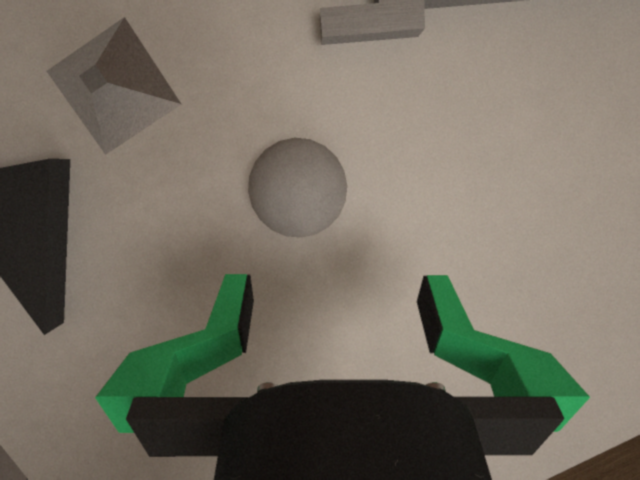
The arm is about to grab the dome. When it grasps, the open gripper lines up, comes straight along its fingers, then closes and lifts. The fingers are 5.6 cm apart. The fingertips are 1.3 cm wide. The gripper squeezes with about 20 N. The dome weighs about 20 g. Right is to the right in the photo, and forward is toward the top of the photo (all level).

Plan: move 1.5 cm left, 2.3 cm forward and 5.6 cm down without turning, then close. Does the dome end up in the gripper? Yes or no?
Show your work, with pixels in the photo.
Open fingertips: [235, 203] and [356, 204]
Their height above the table: 2.0 cm
Way in: clear.
The fingers overlap it by 0.4 cm from their tips.
They meet a corner or a slope.
That's too steep for friction to hold.
Answer: No

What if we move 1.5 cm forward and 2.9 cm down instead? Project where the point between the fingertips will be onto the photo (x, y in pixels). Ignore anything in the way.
[332, 230]

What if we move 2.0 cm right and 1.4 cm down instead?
[388, 276]

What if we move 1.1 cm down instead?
[334, 278]
